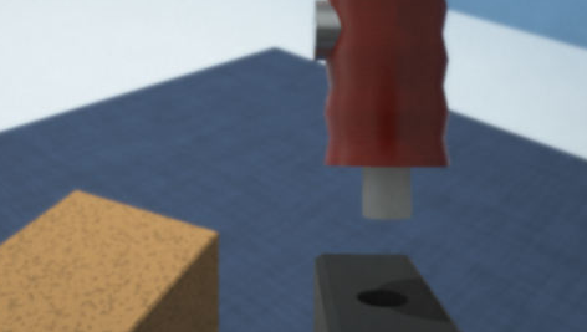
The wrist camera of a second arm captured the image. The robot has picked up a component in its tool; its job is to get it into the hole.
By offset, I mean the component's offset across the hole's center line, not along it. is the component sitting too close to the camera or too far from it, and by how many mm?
too close to the camera, 1.3 mm
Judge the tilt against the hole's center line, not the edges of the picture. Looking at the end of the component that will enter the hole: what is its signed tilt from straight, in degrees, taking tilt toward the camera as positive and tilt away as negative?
6°
